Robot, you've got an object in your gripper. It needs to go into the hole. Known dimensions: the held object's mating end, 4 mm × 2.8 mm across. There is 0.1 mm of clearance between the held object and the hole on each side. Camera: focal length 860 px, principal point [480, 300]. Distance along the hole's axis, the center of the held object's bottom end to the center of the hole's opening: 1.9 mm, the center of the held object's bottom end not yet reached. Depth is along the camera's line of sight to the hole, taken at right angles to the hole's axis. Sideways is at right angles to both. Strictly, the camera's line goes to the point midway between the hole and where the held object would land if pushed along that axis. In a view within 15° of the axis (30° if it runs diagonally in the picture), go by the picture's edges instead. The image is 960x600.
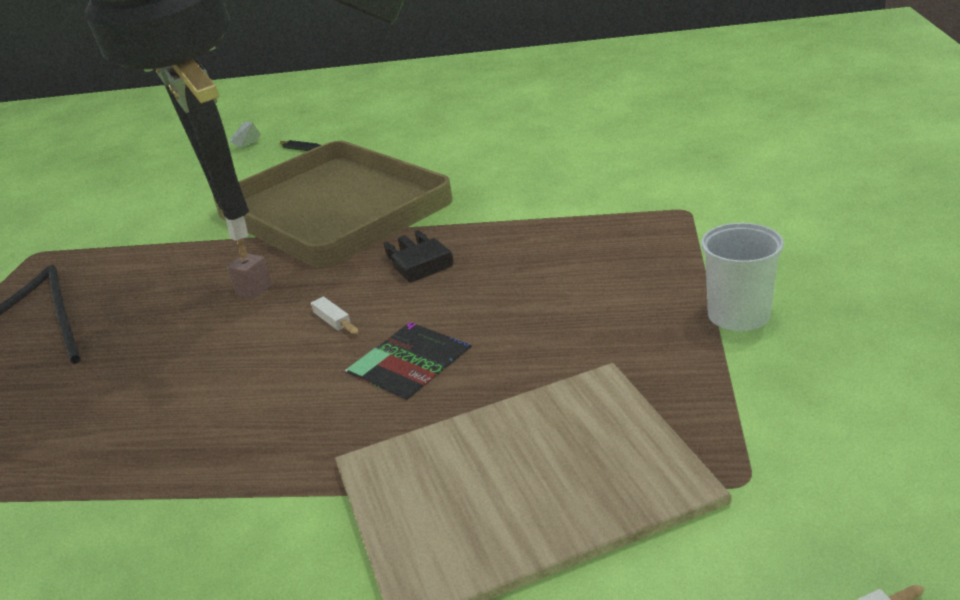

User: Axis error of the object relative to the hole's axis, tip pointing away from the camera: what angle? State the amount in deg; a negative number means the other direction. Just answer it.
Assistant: -4.0
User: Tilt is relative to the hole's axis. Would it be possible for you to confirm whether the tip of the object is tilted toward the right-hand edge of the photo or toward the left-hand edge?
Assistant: It is tilted toward the left-hand edge.
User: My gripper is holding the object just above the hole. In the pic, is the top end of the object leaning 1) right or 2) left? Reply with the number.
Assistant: 1
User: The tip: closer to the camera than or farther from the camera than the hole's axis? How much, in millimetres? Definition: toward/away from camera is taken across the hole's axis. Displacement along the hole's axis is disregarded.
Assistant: 0 mm
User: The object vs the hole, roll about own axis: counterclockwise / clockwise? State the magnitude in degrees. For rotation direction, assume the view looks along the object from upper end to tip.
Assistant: Unclear from this view: probably between 46.0 deg clockwise and 17.0 deg counterclockwise. A closer look or another angle would help.
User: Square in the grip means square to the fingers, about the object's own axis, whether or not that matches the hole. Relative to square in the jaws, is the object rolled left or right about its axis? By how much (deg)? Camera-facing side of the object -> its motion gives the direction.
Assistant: Unclear from this view: somewhere between 42.0 deg left and 21.0 deg right. A closer look or another angle would help.
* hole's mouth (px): [245, 261]
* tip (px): [244, 259]
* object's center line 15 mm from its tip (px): [238, 234]
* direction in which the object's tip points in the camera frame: [0.09, 0.88, 0.46]
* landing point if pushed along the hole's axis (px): [245, 262]
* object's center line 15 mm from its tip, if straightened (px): [237, 236]
